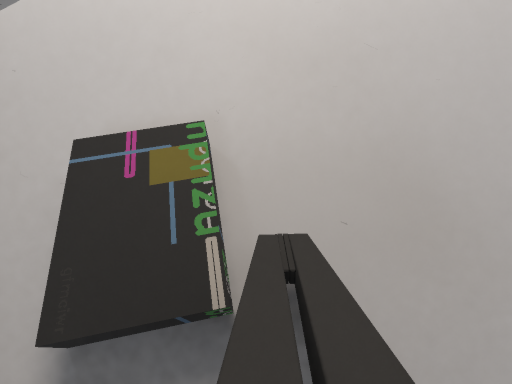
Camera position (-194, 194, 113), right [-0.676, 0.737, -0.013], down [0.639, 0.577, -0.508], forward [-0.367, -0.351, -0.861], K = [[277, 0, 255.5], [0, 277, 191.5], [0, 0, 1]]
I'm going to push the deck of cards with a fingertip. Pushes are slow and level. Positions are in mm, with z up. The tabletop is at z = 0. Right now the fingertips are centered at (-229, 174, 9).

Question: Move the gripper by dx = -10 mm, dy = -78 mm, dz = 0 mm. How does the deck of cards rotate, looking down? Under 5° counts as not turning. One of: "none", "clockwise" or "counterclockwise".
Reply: counterclockwise

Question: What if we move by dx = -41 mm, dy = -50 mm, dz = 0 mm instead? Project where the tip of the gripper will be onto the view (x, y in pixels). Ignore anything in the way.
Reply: (257, 120)

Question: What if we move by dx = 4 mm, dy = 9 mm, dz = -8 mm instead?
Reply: (290, 267)

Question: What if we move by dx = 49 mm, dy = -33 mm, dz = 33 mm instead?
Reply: (80, 243)
